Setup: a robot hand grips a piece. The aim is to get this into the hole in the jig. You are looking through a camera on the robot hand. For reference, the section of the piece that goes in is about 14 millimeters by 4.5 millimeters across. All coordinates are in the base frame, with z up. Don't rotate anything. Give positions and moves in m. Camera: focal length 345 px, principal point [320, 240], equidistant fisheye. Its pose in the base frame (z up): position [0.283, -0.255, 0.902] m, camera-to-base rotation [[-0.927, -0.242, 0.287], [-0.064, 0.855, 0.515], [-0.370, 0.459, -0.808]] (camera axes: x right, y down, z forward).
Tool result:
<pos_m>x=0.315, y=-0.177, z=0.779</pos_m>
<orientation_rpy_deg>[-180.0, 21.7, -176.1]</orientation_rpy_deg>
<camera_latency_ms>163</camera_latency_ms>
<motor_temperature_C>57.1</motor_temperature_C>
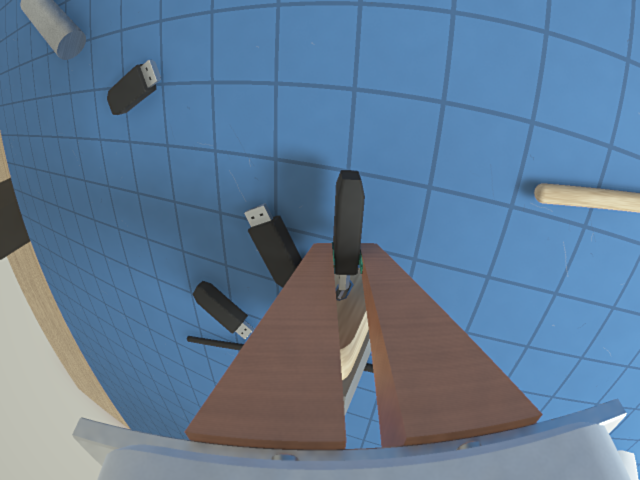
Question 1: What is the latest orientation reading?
[-180.0, 21.7, -176.1]
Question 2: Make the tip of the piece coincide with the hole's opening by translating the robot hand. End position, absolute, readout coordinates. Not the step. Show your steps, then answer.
Now at x=0.315, y=-0.177, z=0.779
Move by x=0.000, y=0.005, z=0.000
x: 0.315 + 0.000 = 0.315
y: -0.177 + 0.005 = -0.172
z: 0.779 + 0.000 = 0.779
=> x=0.315, y=-0.172, z=0.779
